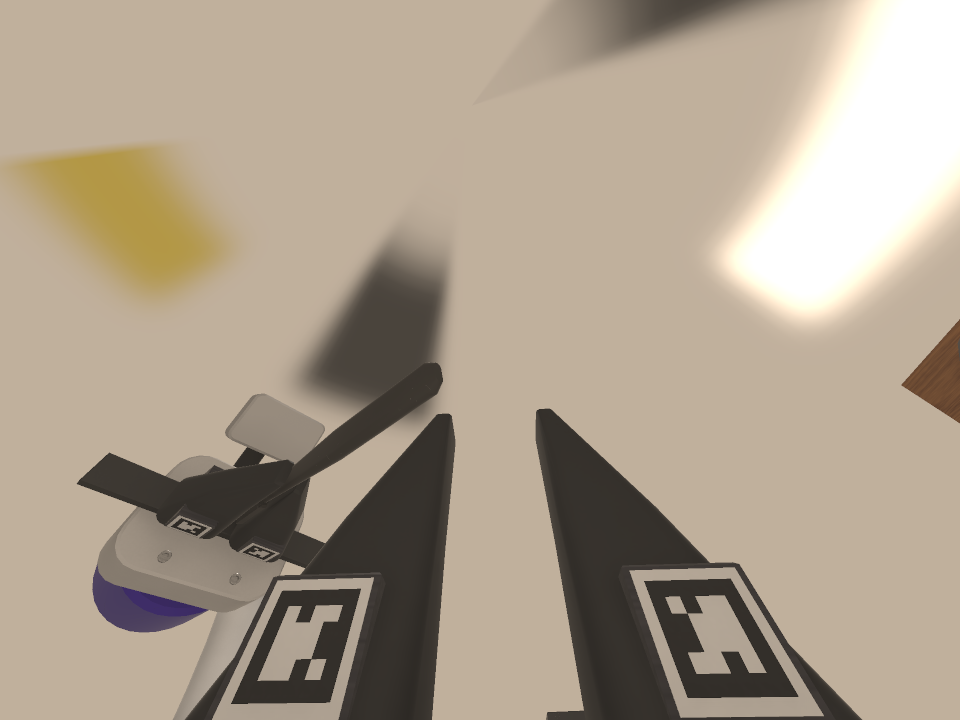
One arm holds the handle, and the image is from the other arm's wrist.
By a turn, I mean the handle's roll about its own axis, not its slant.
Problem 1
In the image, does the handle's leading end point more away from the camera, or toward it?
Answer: toward
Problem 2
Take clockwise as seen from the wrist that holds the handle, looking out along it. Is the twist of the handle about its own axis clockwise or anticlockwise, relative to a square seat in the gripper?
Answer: clockwise
